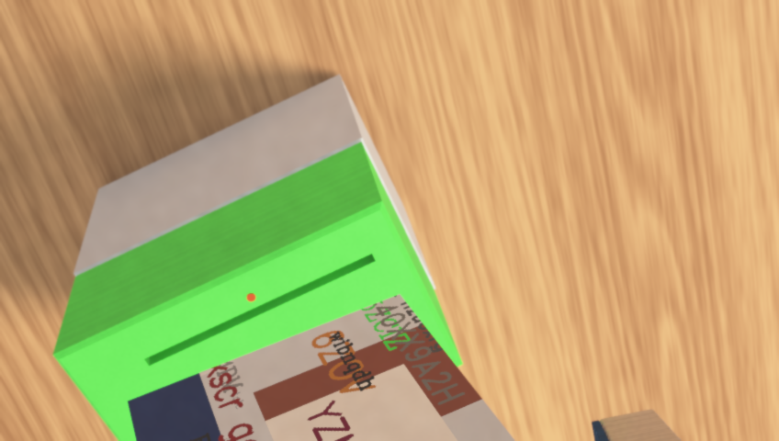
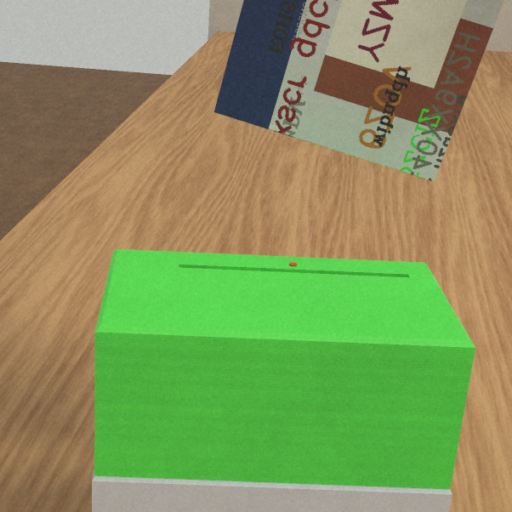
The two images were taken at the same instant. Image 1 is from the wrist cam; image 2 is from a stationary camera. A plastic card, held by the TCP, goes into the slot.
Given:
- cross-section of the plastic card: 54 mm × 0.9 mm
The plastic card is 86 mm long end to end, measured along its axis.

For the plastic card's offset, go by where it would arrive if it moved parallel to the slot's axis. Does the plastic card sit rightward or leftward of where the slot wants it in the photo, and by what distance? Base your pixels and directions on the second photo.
Rightward, 4.0 mm
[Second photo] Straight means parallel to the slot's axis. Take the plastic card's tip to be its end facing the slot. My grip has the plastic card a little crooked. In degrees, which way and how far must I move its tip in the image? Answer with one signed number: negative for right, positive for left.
-12°
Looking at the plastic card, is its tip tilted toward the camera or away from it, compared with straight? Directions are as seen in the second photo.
away
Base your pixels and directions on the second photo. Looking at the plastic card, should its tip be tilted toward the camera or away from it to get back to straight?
toward
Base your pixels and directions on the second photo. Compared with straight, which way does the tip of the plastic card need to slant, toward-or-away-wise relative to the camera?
Toward the camera
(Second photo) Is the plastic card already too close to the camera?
No
